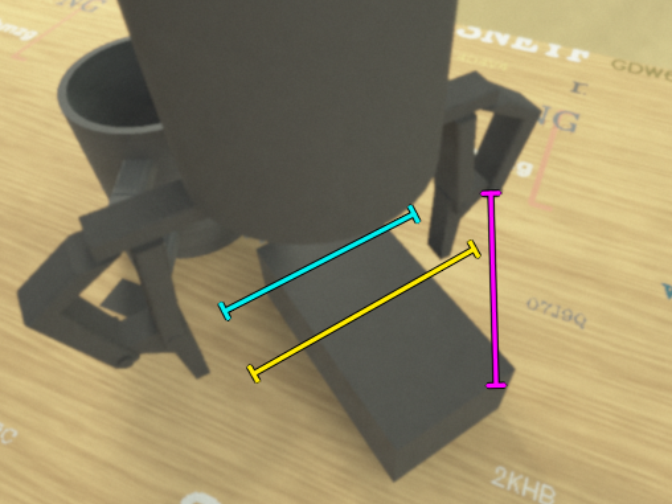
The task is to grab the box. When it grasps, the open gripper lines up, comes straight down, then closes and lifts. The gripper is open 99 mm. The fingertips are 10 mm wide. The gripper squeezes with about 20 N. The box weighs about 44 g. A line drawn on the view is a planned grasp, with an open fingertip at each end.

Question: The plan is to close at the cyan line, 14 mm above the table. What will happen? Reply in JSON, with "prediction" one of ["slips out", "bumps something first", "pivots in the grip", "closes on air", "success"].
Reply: {"prediction": "success"}
